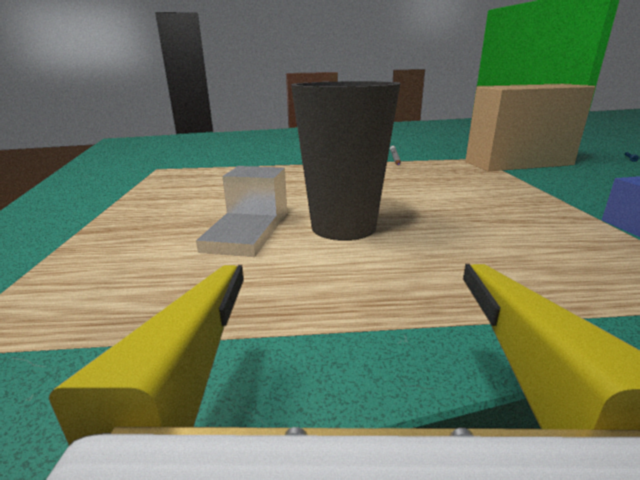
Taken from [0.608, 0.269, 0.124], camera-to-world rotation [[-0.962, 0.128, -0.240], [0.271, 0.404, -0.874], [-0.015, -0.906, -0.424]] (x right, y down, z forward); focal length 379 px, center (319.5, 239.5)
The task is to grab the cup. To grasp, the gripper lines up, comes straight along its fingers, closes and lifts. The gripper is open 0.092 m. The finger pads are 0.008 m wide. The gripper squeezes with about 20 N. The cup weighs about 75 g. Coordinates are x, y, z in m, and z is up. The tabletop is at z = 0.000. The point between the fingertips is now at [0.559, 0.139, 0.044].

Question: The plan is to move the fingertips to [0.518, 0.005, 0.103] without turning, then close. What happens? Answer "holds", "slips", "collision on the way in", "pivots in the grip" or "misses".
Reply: holds

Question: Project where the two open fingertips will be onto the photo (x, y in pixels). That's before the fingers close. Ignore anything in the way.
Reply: [276, 96] and [410, 94]

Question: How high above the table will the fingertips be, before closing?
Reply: 0.103 m

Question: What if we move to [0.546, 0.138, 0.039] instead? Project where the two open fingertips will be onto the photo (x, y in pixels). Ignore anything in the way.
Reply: [274, 276] and [486, 275]

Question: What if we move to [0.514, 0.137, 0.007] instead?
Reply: [341, 321] and [528, 321]

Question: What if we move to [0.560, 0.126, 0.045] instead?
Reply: [237, 258] and [443, 257]
